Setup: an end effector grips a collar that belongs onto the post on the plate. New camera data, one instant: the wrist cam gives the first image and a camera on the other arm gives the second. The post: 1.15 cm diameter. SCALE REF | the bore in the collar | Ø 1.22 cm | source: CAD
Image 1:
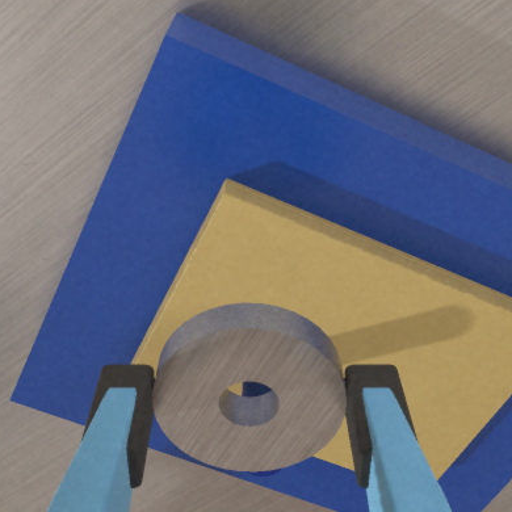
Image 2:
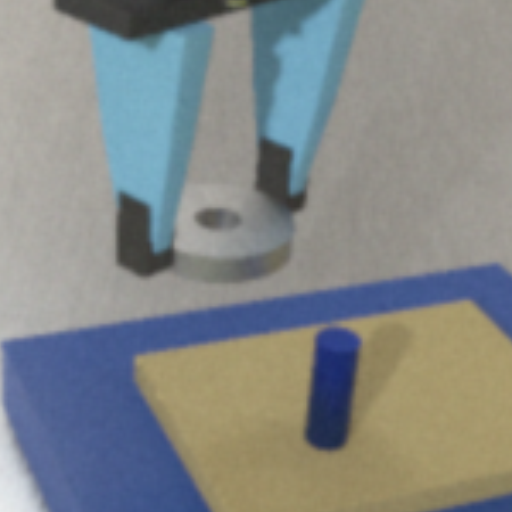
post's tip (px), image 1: (262, 460)
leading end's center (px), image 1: (249, 375)
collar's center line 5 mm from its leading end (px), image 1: (249, 394)
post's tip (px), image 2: (338, 339)
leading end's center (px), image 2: (216, 244)
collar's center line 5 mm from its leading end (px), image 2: (217, 227)
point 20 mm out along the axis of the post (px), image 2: (347, 267)
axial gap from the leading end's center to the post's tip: 10.5 mm
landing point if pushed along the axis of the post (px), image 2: (213, 280)
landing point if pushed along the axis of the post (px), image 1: (250, 339)
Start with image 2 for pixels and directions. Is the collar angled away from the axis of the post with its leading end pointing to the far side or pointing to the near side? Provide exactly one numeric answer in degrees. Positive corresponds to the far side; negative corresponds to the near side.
0
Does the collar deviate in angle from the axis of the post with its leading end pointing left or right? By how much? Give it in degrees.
0 degrees
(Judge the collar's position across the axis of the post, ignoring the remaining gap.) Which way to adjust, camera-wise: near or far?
Near.
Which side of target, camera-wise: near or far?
Far.
